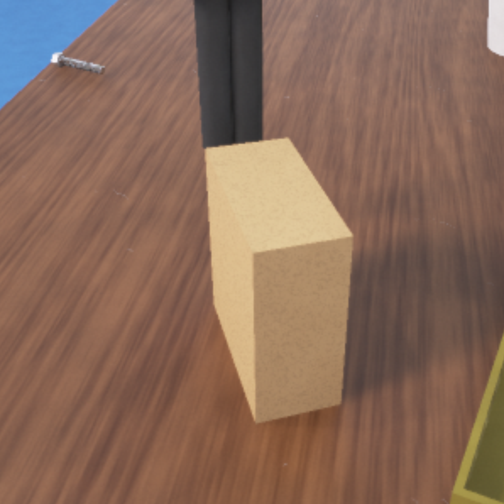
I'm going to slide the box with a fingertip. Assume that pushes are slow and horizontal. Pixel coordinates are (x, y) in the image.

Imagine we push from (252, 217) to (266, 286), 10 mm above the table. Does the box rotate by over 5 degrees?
No.
